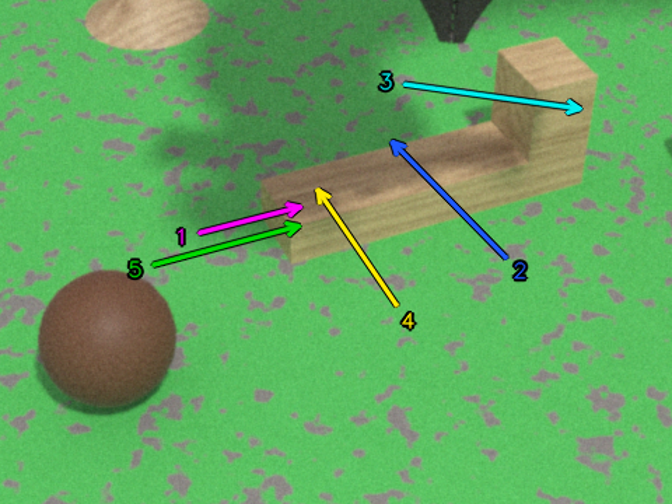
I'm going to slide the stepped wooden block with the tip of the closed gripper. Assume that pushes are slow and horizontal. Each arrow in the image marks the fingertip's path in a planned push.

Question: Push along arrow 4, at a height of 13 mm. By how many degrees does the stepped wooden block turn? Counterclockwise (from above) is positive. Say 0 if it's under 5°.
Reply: -18

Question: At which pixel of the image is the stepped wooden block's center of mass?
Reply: [459, 158]

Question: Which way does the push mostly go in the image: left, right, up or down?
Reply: up

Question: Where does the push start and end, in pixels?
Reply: From [396, 305] to [318, 190]
